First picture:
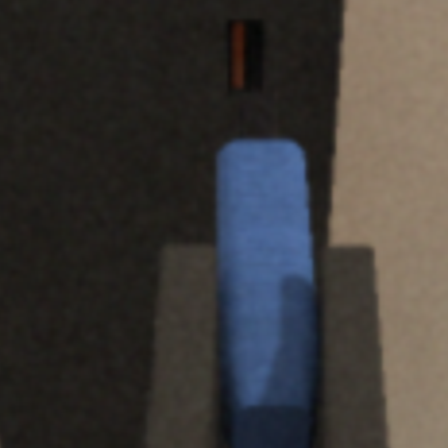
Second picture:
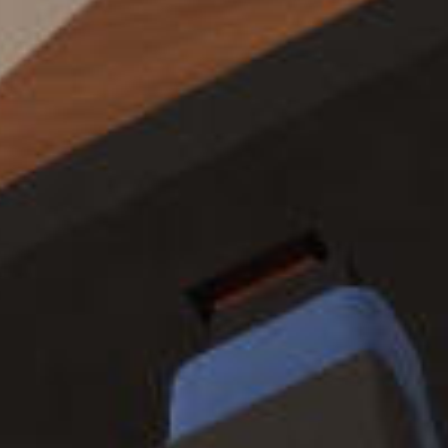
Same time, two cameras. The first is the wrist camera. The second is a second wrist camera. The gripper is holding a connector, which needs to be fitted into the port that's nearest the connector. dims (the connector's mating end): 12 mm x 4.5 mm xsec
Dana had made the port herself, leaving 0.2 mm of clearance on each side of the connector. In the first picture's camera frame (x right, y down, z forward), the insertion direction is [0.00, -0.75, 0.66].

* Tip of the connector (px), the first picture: (258, 128)
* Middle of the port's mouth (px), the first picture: (245, 60)
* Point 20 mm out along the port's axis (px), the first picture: (243, 162)
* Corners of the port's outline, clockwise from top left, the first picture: (225, 19), (265, 19), (264, 99), (227, 99)
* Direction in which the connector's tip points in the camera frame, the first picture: [-0.04, -0.75, 0.65]
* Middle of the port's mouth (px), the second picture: (261, 282)
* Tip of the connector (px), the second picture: (290, 304)
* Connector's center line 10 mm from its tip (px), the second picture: (294, 363)
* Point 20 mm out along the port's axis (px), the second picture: (268, 404)
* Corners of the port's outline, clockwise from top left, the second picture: (182, 291), (313, 227), (340, 274), (210, 336)
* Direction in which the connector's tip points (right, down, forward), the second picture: [0.03, -0.39, 0.92]
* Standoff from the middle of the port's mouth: 9.8 mm
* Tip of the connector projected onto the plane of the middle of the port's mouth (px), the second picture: (285, 250)
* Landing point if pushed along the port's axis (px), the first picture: (258, 81)
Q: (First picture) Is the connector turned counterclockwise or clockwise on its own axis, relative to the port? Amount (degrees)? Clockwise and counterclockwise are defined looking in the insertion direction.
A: Counterclockwise, 1 deg
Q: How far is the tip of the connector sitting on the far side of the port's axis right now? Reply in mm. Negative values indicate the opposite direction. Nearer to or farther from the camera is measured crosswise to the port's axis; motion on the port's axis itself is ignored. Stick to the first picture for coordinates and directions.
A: 3.2
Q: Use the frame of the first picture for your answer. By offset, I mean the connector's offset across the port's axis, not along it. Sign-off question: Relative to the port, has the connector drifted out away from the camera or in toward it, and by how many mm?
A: Out away from the camera, 3.2 mm
